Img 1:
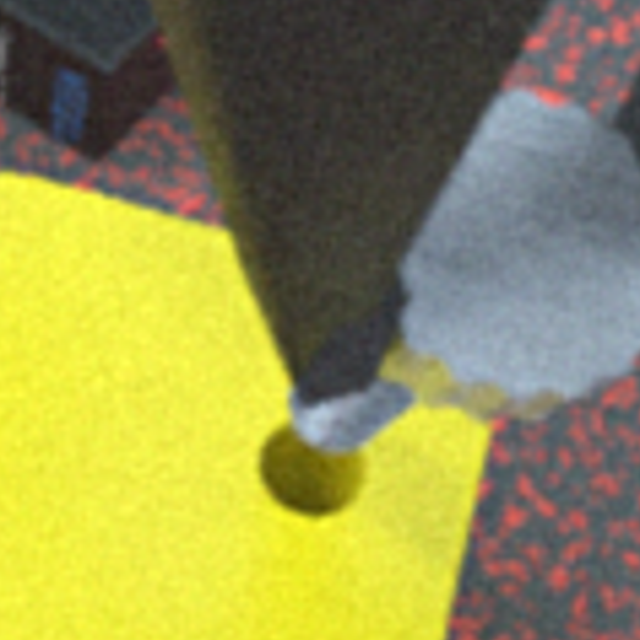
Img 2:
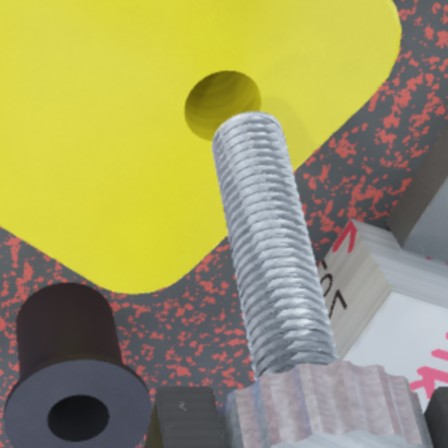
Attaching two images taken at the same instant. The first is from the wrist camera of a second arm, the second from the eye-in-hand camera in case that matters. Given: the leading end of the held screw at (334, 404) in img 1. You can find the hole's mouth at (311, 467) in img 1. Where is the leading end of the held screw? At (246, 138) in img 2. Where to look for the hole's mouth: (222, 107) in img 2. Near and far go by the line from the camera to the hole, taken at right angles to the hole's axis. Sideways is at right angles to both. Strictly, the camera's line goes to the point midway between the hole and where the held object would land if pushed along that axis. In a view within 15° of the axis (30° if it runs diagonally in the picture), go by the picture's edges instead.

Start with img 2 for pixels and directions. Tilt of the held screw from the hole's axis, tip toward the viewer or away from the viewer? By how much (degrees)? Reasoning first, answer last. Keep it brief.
Tip at (246, 138)
30 mm back along its center line: (282, 306)
If it were straight, that would be at (286, 270)
The difference has a component of 36.8 px away from the viewer
At about 6.38 px/mm, that's 36.8 / 6.38 = 5.8 mm
Its back end leans asin(5.8 / 30) = 11° that way, so its tip points toward the viewer
Answer: 11° toward

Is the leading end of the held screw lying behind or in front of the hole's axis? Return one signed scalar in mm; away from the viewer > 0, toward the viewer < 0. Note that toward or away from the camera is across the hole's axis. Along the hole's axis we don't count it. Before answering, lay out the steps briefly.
Img 2: tip at (246, 138), hole at (222, 107)
Img 1: tip at (334, 404), hole at (311, 467)
Let g be the gap along the axis, d the offset away from img 2's camera, and s the offset to the right in img 2
s ≈ 2.0 mm
In img 2 it looks 5.0 mm out along the axis: 0.5 g + 0.87 d - 0.01 s = 5.0
In img 1 it looks 6.7 mm out along the axis: 0.39 g - 0.41 d + 0.83 s = 6.7
Solving: g = 11.8 mm, d = -1.0 mm
Answer: -1.0

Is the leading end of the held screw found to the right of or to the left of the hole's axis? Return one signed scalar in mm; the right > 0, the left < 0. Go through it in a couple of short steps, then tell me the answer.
Tip at (246, 138), hole at (222, 107)
Gap along the axis ≈ 11.9 mm
Pushed straight in, it lands at (234, 95)
Its miss has a component of 14.3 px to the right
Scale that way ≈ 7.12 px/mm
Offset = 14.3 / 7.12 = 2.0 mm
Answer: 2.0

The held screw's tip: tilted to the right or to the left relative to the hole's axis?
Right

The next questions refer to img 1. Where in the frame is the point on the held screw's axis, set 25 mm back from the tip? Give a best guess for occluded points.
(403, 343)

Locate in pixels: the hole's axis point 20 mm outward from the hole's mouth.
(339, 392)

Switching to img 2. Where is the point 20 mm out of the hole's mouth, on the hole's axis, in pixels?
(243, 181)

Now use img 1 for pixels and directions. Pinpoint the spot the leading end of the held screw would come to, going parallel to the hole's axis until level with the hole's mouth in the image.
(318, 448)
